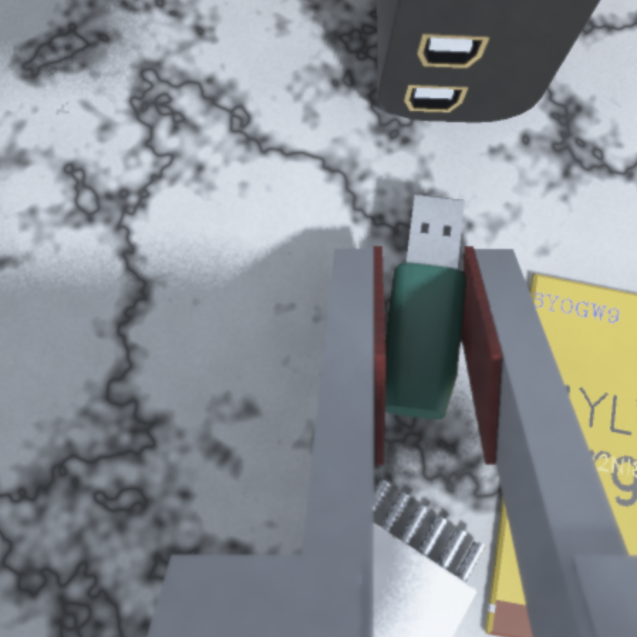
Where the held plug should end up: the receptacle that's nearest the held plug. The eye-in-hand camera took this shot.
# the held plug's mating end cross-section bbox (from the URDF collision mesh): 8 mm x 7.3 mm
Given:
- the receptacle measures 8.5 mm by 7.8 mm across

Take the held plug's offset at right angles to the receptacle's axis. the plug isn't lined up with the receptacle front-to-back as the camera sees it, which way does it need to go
back, away from the camera
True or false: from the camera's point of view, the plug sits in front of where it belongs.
True
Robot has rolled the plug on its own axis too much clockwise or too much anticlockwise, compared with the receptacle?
anticlockwise
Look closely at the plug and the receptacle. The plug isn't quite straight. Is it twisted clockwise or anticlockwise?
anticlockwise
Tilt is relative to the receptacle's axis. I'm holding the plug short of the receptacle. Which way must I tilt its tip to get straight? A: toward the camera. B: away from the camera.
A
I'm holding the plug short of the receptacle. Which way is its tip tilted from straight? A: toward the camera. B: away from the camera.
B
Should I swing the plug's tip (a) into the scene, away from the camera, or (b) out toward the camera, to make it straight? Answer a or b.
b
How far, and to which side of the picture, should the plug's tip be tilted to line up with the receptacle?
8° to the left
